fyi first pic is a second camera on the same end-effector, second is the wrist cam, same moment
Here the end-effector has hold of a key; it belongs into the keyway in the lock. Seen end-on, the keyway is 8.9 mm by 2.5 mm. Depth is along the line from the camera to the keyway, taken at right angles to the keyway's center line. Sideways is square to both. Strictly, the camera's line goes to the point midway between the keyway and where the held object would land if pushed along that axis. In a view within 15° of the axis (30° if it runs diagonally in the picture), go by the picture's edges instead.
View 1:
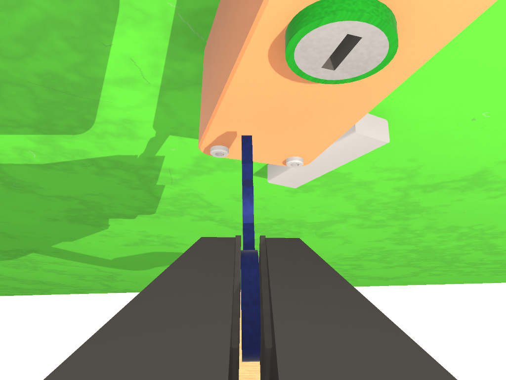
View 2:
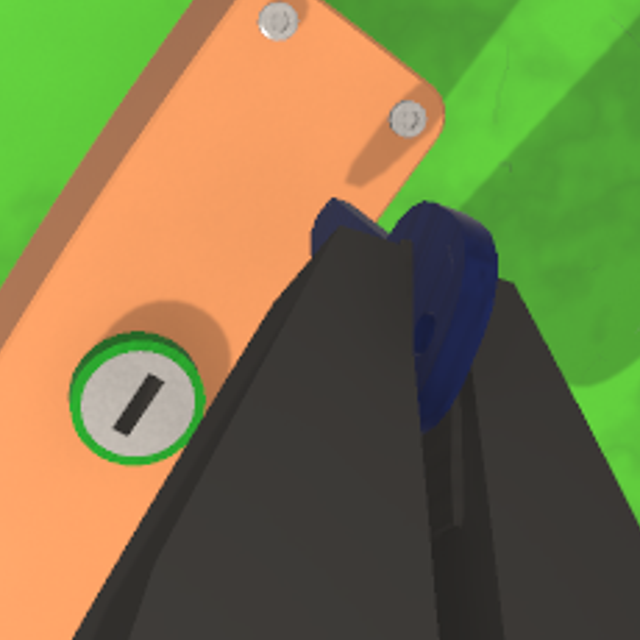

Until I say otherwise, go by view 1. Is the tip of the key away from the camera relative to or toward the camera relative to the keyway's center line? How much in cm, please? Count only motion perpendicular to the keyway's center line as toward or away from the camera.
away, 2.7 cm
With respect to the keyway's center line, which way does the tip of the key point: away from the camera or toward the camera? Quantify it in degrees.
toward, 1°
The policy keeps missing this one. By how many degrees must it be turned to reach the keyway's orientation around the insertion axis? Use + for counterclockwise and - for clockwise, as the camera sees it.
-16°
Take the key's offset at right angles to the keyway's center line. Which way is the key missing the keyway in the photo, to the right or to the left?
It's missing it to the left.
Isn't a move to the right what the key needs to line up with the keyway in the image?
Yes
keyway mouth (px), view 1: (340, 53)
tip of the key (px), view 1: (246, 137)
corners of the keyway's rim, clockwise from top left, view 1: (347, 33), (362, 37), (334, 70), (320, 67)
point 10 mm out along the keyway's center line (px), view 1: (343, 109)
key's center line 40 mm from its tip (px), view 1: (250, 329)
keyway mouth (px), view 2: (138, 405)
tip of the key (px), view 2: (321, 227)
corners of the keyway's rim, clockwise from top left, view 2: (148, 372), (165, 381), (127, 436), (111, 428)
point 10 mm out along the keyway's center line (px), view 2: (147, 439)
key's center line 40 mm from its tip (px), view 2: (433, 332)
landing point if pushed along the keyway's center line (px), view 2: (319, 224)
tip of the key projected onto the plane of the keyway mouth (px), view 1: (246, 133)
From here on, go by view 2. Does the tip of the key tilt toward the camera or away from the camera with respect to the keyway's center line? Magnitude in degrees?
away, 2°
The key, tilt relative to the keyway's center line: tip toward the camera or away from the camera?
away
